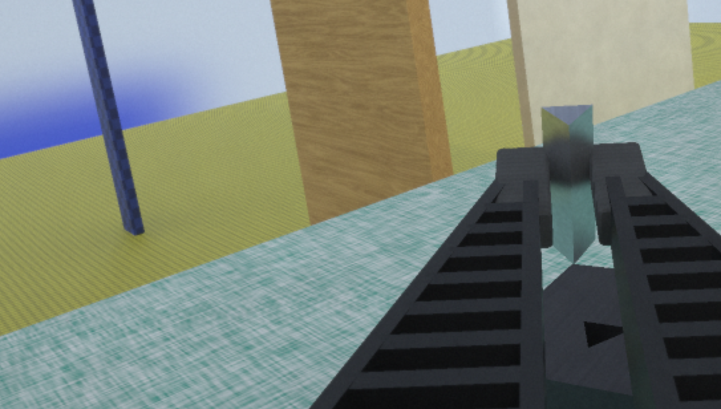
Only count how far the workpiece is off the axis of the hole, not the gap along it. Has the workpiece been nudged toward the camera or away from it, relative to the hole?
Toward it
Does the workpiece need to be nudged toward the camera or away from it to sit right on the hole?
Away from it
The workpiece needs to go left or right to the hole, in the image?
Right
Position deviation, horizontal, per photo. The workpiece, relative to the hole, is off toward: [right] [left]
Left
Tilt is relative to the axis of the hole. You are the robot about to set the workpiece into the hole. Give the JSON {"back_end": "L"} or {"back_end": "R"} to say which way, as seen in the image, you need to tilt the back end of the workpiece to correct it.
{"back_end": "L"}
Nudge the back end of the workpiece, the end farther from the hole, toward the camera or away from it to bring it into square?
Away from it
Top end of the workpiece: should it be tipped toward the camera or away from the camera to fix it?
away
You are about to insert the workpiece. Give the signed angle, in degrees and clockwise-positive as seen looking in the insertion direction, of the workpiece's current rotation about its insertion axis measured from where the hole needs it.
-29°
